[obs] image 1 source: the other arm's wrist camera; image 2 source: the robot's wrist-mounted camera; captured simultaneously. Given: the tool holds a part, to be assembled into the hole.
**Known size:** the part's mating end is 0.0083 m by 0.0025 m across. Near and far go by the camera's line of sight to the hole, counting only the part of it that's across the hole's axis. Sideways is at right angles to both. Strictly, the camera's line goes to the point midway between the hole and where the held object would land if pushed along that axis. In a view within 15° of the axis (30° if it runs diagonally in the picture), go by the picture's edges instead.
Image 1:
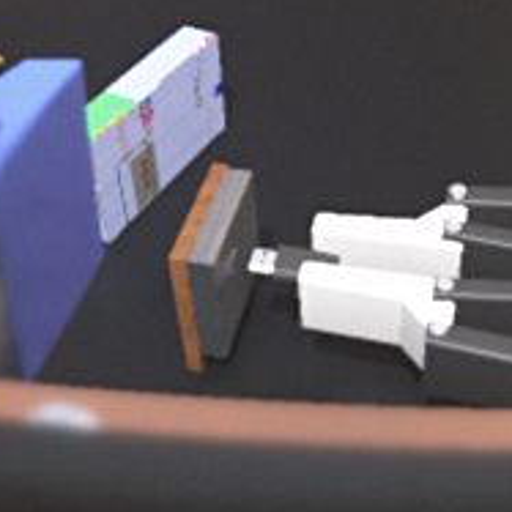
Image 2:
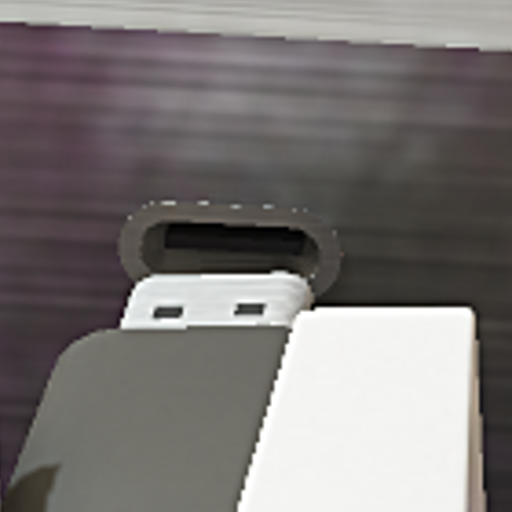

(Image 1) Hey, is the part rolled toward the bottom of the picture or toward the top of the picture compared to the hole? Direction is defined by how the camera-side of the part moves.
down
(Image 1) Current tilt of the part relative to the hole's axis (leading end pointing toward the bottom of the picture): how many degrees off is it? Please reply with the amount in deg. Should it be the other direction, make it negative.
-1
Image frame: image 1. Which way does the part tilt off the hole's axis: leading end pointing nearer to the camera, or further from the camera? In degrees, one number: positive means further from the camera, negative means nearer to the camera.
-3
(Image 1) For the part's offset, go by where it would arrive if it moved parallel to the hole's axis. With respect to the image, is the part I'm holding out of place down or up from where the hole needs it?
up
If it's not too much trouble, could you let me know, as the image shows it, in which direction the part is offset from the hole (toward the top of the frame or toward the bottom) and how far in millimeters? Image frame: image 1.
Toward the top of the frame, 1 mm
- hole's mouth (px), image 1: (230, 262)
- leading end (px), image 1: (252, 259)
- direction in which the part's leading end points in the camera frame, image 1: [-0.99, -0.13, 0.04]
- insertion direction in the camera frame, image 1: [-0.99, -0.11, 0.10]
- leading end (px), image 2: (222, 295)
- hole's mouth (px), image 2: (230, 252)
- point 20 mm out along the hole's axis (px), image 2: (143, 483)
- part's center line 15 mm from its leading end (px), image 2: (165, 496)
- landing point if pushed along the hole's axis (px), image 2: (247, 229)
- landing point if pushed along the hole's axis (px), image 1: (230, 257)
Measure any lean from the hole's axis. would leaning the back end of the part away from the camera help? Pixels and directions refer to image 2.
no
